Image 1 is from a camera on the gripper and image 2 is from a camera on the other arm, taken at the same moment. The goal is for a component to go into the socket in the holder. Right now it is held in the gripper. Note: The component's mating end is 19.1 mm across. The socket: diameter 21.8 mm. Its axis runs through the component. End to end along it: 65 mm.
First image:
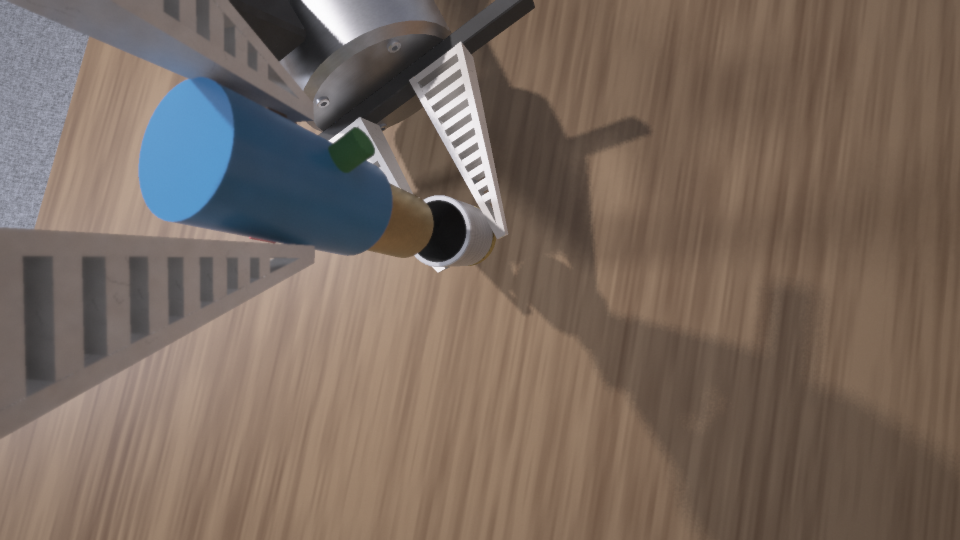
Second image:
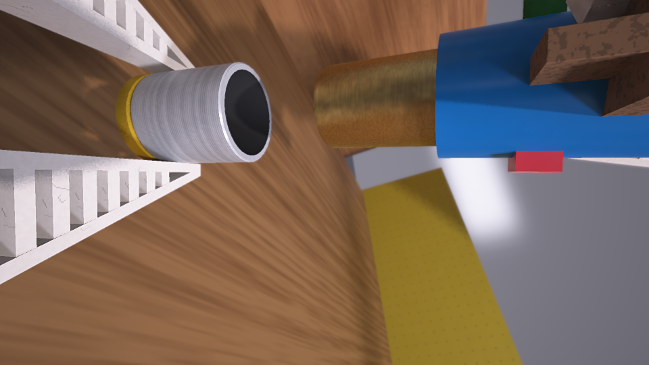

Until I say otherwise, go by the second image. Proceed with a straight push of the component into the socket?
Not yet. Tilt the component's back end 9° away from the viewer, pivoting on its tip. Then slide it straight in.
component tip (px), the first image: (407, 226)
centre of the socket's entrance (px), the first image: (437, 231)
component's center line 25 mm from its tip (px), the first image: (350, 207)
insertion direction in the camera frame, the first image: [0.32, -0.02, 0.95]
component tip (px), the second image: (331, 108)
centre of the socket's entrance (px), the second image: (250, 113)
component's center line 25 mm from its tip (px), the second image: (443, 98)
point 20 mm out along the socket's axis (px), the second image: (323, 108)
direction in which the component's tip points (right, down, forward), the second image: [-0.90, -0.03, 0.43]
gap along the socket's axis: 0.0219 m
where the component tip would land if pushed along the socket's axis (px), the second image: (250, 114)
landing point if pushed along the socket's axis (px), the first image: (437, 231)
